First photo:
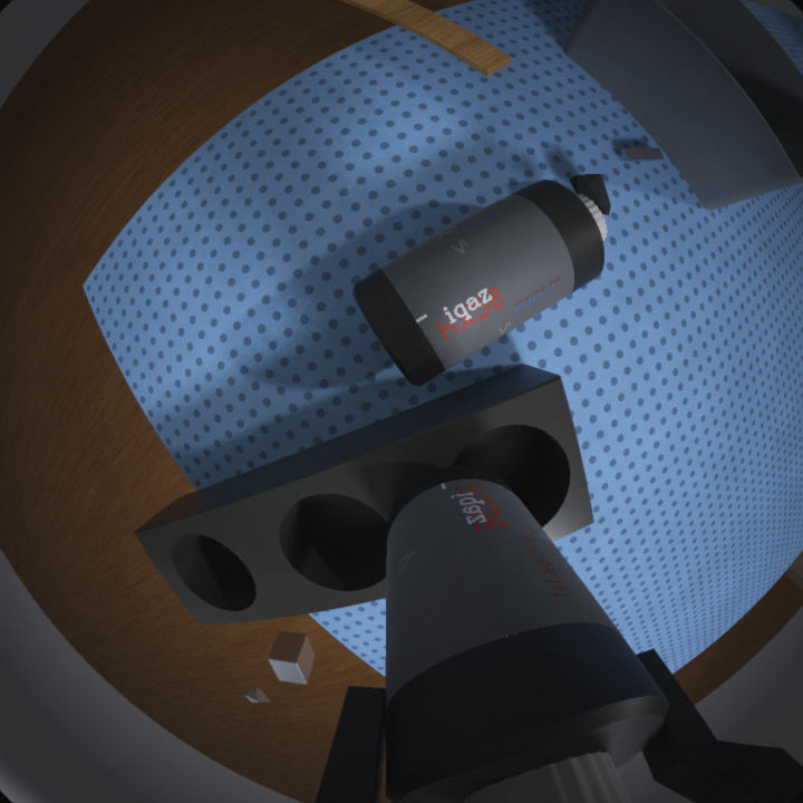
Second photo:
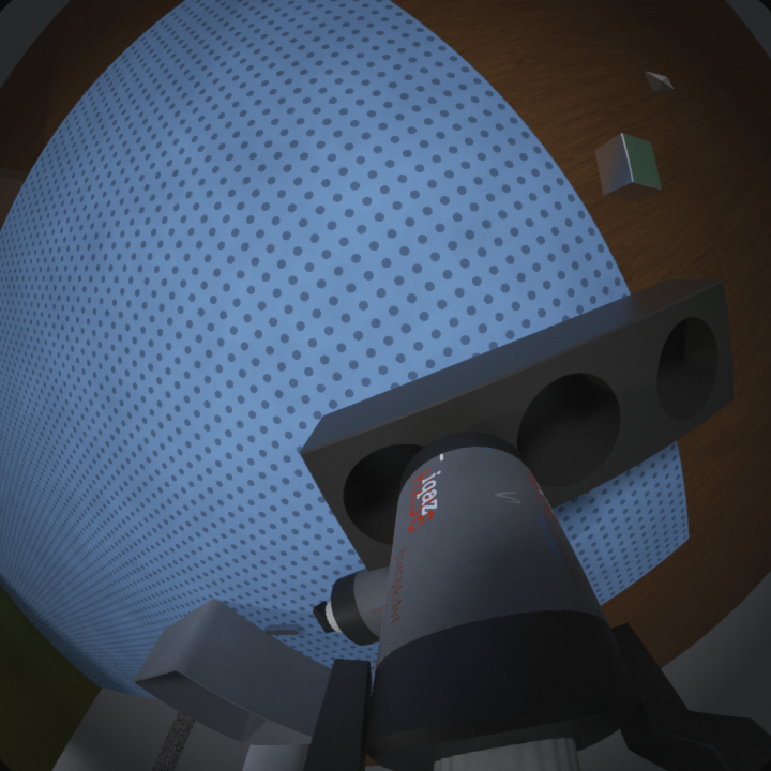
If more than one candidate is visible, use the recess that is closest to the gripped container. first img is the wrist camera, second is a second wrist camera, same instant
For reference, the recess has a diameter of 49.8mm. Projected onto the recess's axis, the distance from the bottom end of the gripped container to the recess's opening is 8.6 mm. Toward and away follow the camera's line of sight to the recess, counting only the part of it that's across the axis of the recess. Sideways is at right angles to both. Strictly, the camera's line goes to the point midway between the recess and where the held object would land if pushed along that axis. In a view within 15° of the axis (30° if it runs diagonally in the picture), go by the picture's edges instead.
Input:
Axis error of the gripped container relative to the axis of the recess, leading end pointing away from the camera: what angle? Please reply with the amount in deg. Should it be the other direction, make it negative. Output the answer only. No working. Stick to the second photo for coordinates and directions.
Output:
-1
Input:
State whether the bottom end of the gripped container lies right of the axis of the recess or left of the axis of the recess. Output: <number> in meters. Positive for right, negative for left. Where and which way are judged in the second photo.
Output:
0.0234
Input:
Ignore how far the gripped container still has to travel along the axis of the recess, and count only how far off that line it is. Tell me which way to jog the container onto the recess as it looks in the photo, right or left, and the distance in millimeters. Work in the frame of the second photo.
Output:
Left, 23.4 millimeters
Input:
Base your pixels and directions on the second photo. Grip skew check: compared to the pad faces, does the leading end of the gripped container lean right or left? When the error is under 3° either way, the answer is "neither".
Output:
Right
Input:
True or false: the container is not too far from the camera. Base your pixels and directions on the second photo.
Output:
True
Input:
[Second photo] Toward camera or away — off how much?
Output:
5.8 mm toward the camera.
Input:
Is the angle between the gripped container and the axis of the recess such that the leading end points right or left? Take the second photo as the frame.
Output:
Right
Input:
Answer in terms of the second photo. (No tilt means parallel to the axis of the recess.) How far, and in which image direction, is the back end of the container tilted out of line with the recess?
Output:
4° to the left
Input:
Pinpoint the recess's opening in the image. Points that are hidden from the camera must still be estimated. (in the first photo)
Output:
[510, 488]
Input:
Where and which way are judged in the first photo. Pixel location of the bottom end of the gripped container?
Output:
[454, 525]
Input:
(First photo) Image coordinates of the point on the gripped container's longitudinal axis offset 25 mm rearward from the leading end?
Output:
[468, 566]
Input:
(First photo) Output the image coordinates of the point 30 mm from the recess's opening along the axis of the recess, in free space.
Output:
[534, 529]
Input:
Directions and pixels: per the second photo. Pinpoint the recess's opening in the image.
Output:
[405, 500]
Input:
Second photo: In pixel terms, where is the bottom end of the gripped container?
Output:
[465, 488]
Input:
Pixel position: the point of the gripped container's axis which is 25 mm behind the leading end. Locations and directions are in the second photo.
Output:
[473, 532]
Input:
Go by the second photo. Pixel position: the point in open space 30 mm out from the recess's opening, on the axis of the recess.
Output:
[406, 549]
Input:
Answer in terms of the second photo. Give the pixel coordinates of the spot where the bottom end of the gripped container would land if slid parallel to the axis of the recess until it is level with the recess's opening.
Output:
[461, 477]
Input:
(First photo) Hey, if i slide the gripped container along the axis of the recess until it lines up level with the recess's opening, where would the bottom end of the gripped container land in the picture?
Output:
[452, 513]
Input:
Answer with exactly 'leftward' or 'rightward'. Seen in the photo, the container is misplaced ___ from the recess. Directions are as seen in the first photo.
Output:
leftward
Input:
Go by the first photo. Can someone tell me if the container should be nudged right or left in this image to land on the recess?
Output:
It should be nudged right.
